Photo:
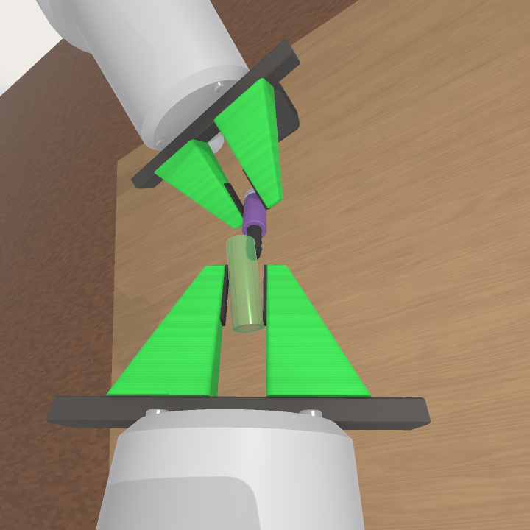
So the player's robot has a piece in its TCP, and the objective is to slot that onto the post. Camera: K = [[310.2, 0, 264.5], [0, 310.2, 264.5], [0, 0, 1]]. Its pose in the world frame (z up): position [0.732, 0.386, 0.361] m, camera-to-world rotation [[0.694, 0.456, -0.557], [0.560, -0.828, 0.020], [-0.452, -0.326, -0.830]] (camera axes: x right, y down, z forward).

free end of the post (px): [253, 255]
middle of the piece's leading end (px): [240, 241]
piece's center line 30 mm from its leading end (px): [248, 324]
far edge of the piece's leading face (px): [239, 248]
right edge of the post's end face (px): [260, 256]
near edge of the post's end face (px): [253, 250]
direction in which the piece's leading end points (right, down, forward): [-0.12, -0.90, 0.42]
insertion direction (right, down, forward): [0.00, -0.69, 0.73]
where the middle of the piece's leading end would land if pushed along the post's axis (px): [240, 238]
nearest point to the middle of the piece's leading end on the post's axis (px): [253, 259]
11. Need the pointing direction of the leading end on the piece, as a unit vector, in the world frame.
[-0.73, 0.69, -0.01]
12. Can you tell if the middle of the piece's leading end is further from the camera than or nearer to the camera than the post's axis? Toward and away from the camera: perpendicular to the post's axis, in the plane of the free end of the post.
nearer
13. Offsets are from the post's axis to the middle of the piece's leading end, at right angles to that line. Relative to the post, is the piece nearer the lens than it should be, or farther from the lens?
Nearer
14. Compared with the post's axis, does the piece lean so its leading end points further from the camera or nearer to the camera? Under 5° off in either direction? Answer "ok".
nearer
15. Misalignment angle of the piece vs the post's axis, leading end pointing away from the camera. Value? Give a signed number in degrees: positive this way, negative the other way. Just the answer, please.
-21
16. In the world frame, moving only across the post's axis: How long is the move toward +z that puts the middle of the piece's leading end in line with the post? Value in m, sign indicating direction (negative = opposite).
-0.009
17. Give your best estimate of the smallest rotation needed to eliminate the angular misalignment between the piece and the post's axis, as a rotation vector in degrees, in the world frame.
[-15, -16, 4]
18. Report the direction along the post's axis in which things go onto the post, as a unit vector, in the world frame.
[-0.72, 0.58, -0.38]
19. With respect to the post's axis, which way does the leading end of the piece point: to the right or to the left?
left
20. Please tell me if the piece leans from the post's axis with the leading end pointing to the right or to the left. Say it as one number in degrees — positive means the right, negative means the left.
-8
